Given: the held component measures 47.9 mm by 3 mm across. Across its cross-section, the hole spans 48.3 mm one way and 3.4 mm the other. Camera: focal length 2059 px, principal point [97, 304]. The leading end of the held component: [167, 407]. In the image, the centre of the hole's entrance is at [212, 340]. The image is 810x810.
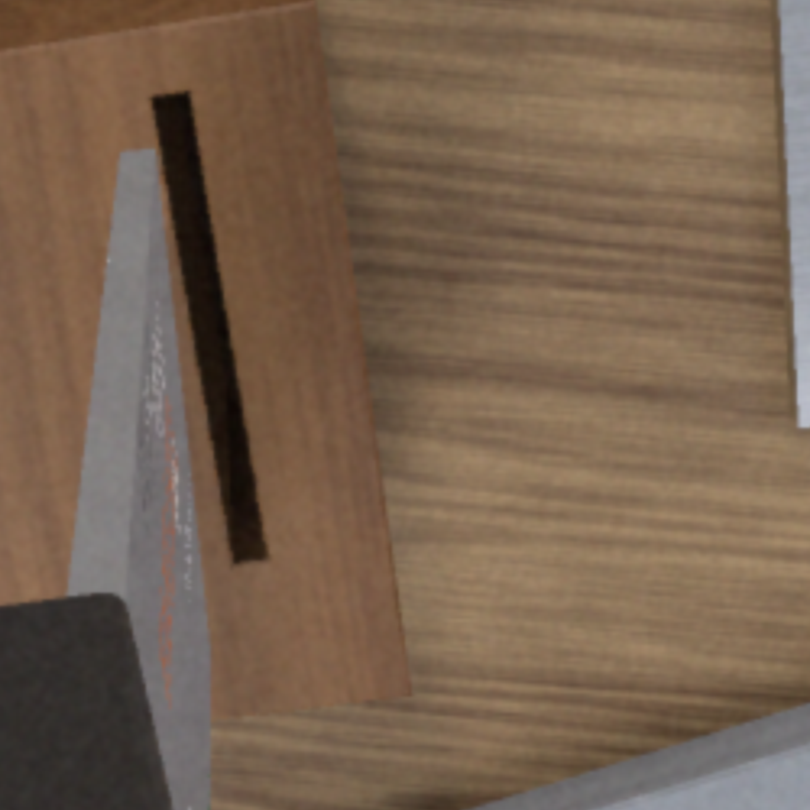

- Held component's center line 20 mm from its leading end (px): [163, 513]
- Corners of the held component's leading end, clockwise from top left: [120, 151], [155, 147], [209, 641], [177, 644]
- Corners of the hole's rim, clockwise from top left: [150, 97], [189, 91], [267, 560], [233, 565]
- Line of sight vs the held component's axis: 25°
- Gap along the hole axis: 10.8 mm
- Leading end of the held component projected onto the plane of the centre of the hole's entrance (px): [168, 355]
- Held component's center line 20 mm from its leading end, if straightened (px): [164, 522]
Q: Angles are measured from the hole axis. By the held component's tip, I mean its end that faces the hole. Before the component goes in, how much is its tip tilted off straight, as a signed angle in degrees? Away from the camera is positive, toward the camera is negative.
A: +2°
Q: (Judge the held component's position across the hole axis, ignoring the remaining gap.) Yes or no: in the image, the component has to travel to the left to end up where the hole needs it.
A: No
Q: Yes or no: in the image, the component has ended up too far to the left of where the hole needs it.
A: Yes
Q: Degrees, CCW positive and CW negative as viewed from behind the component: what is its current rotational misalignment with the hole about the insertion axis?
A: -3°
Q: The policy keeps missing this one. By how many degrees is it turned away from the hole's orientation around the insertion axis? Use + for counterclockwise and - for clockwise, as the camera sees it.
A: -3°
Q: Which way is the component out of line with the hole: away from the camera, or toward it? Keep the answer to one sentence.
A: It is out of line away from the camera.
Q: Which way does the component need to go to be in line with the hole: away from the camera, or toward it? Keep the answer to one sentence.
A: It needs to go toward the camera.
